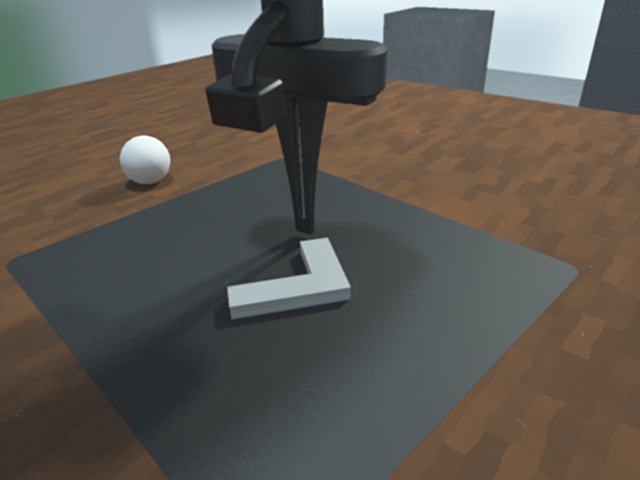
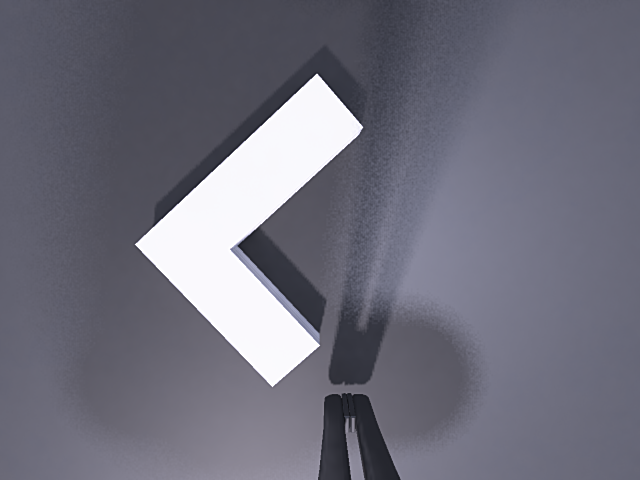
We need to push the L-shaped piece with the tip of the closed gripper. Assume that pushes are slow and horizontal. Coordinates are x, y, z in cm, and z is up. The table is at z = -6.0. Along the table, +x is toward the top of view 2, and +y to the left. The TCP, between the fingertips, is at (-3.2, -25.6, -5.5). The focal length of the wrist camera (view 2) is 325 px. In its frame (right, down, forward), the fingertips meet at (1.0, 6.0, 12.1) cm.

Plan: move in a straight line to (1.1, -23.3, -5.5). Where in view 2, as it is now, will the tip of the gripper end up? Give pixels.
(284, 288)

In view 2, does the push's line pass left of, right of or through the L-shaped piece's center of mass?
Through it

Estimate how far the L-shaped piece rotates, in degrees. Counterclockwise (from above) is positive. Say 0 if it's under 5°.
0
